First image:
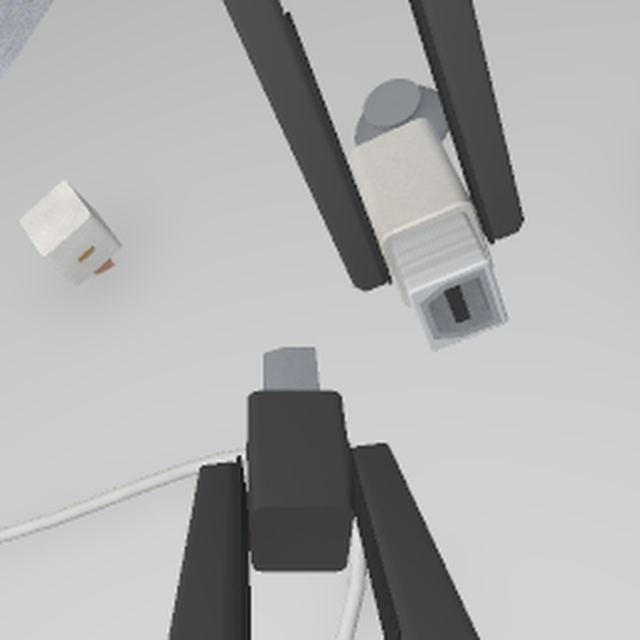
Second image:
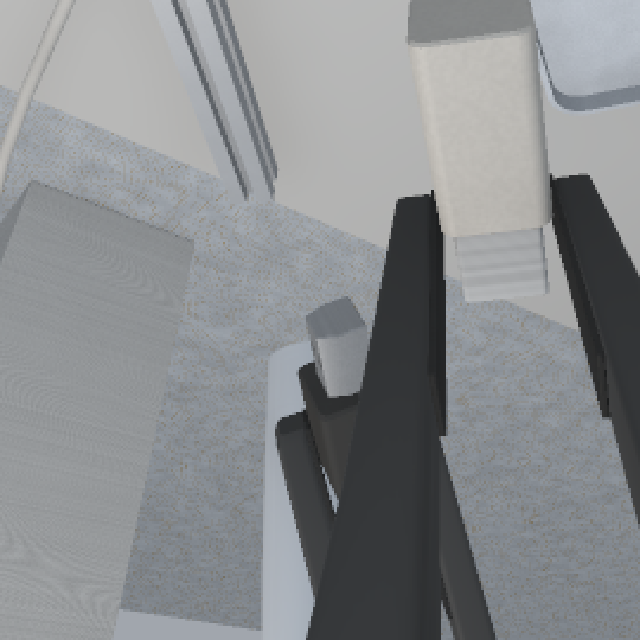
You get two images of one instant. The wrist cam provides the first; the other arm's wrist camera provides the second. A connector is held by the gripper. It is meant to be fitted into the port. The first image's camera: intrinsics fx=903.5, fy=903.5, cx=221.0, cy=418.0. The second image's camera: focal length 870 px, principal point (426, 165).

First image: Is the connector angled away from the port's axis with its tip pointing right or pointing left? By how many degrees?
right, 3.6 degrees
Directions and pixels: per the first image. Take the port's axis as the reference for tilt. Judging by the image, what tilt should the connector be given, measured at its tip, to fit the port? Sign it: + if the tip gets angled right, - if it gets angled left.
-3.6°
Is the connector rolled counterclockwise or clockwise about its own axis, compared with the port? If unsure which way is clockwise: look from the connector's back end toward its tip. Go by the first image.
clockwise
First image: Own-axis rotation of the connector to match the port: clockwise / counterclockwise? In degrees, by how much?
counterclockwise, 25.1 degrees
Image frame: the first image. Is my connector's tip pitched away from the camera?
Yes.
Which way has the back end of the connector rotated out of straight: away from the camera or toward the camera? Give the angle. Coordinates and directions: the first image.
Toward the camera, 1.9°
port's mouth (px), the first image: (459, 308)
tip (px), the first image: (288, 367)
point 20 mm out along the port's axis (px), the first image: (499, 403)
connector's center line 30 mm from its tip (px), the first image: (300, 524)
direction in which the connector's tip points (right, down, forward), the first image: [0.01, -0.68, 0.73]
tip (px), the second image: (334, 318)
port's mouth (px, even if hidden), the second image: (504, 271)
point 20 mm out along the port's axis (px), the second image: (517, 367)
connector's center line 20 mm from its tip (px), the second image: (352, 414)
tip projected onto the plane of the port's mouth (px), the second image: (330, 307)
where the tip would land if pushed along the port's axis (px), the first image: (286, 357)
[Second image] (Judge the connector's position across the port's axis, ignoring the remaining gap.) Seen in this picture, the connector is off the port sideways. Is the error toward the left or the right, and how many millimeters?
Toward the left, 25.7 mm
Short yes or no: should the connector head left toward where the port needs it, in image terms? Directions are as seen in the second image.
No
